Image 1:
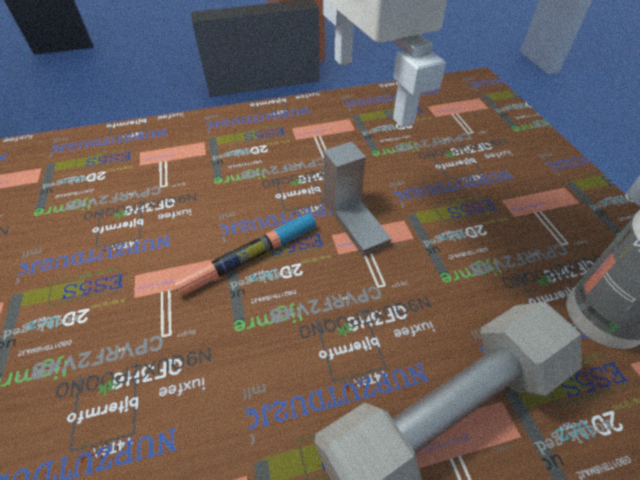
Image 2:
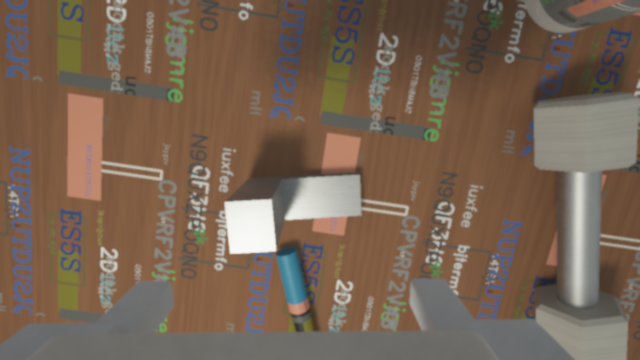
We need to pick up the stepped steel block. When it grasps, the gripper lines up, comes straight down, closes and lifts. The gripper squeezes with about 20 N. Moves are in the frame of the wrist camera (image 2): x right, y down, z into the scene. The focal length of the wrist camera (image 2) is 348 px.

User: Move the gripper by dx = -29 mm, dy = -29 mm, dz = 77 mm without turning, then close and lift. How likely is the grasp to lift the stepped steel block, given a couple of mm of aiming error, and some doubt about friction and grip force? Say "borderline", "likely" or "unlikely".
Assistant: borderline

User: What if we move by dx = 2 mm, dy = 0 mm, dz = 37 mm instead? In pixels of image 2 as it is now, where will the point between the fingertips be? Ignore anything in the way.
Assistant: (303, 264)

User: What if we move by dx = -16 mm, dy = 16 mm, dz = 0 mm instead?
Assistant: (245, 337)

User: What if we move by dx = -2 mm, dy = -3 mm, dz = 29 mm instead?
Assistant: (292, 262)
